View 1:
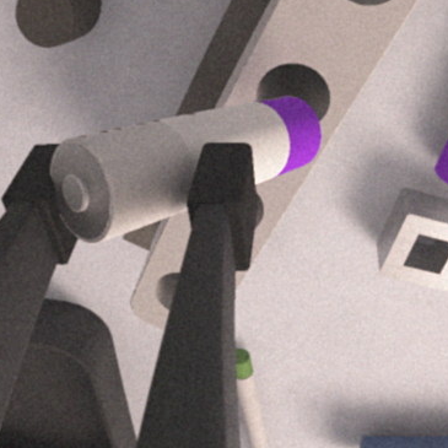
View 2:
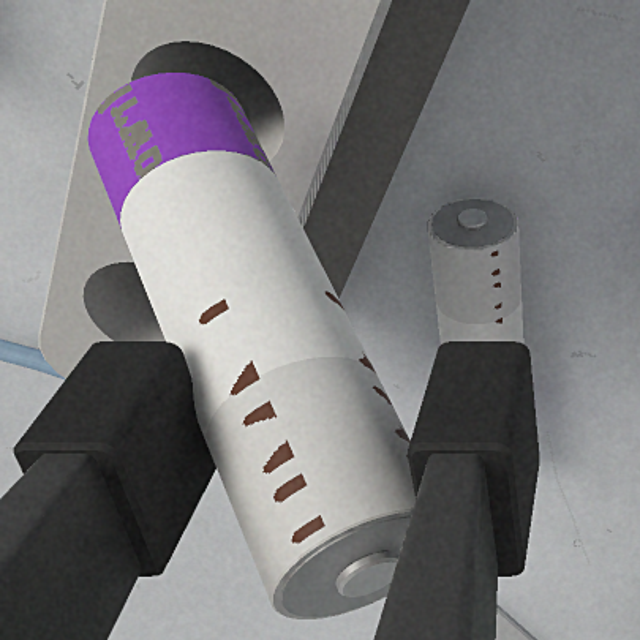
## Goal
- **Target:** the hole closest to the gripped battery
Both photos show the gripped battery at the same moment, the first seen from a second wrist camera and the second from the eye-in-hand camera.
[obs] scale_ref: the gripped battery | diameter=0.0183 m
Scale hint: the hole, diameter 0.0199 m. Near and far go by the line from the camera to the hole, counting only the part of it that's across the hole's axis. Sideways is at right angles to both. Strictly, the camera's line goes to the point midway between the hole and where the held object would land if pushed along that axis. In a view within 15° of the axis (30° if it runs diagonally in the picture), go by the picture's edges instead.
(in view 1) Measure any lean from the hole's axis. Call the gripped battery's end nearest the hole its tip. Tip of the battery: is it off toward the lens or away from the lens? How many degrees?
Away from the lens, 12°
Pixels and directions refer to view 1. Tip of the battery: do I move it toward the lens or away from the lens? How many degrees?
Toward the lens, 12°
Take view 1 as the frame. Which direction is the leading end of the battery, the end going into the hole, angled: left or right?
right
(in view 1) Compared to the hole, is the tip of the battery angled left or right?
Right.
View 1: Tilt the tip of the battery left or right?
Left
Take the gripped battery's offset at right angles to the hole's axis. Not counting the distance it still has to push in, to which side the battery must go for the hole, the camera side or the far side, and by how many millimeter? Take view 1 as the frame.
To the camera side, 3.9 mm.
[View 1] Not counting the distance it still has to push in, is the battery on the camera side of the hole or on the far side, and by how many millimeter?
On the far side, 3.9 mm.
